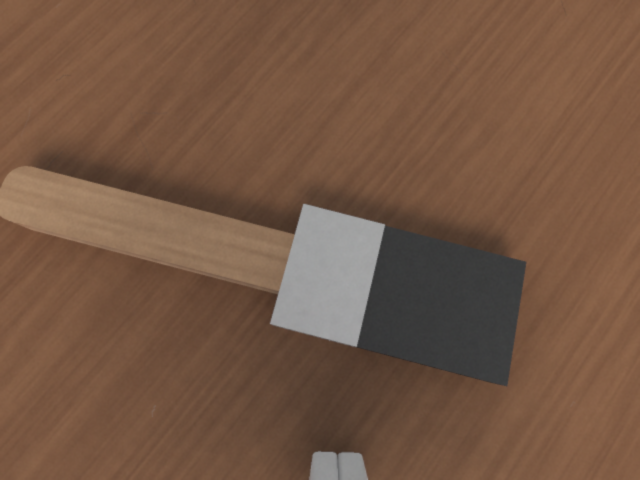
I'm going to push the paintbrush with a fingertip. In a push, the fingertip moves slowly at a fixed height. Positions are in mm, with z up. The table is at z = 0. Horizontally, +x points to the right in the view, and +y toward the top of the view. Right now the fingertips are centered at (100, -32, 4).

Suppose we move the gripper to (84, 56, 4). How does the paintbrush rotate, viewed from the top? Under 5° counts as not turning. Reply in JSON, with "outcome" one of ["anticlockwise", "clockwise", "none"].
{"outcome": "anticlockwise"}
